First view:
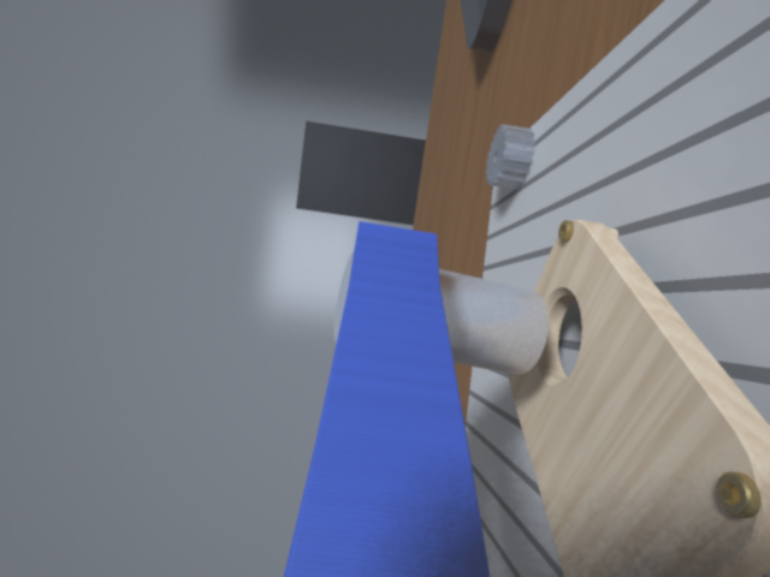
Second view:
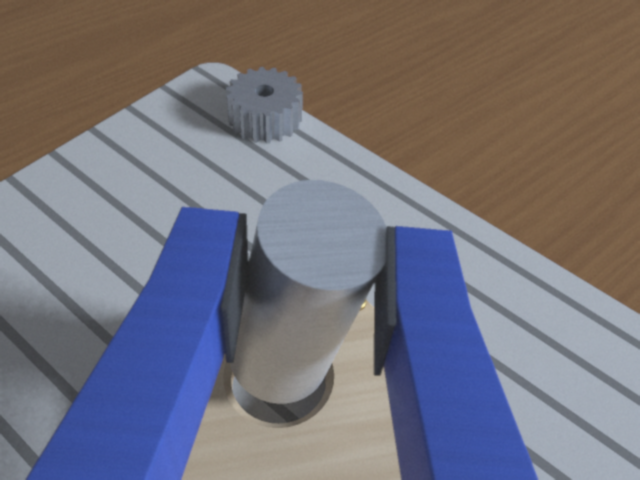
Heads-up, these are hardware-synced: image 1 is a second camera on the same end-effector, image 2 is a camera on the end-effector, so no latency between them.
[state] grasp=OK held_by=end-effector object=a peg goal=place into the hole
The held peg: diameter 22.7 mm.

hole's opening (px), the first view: (556, 336)
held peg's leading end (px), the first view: (522, 331)
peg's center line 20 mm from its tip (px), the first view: (453, 317)
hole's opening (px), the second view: (279, 374)
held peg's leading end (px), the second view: (278, 355)
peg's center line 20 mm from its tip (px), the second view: (294, 313)
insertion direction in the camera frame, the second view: [-0.05, 0.62, 0.78]
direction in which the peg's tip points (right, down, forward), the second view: [-0.21, 0.57, 0.79]
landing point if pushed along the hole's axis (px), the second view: (279, 374)
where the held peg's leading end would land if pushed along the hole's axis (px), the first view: (556, 336)

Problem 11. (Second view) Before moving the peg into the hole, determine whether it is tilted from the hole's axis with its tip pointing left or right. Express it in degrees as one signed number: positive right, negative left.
-9

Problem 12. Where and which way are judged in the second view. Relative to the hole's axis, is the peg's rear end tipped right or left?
right

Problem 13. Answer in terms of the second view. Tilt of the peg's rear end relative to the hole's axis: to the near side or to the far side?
near side

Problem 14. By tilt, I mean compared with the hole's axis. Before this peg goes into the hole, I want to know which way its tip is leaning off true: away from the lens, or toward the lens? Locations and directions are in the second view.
Away from the lens
